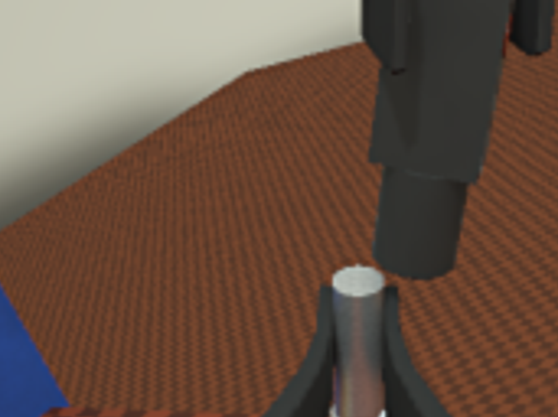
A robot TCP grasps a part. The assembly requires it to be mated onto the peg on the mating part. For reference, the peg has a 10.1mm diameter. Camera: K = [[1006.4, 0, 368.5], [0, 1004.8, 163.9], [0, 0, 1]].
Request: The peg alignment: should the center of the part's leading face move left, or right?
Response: Left
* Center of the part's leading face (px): (413, 257)
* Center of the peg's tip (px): (358, 280)
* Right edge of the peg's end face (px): (384, 281)
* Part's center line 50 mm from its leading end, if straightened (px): (419, 16)
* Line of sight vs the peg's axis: 55°
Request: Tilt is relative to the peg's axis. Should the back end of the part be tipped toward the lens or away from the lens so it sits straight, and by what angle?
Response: Toward the lens, 2°
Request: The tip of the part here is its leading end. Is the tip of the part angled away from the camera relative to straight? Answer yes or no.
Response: no
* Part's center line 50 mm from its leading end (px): (451, 15)
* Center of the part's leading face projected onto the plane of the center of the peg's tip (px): (413, 264)
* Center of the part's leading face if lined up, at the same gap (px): (358, 273)
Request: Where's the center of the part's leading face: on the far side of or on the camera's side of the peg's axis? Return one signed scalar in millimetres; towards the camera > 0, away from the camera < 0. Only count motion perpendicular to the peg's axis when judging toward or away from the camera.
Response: -5.7
